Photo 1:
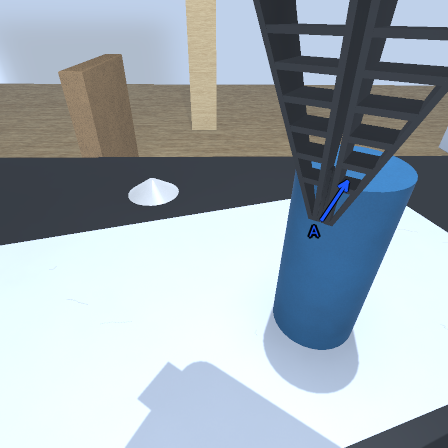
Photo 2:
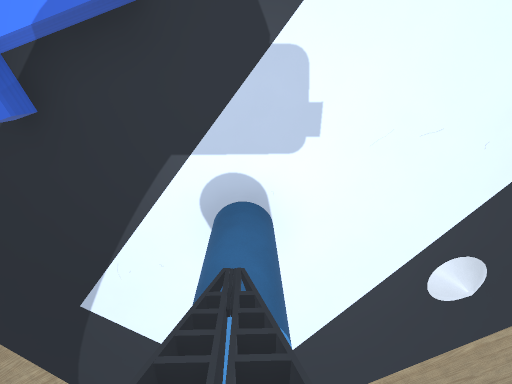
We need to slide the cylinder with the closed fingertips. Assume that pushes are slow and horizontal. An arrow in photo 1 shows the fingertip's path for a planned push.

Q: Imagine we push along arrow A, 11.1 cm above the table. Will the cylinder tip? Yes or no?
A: Yes
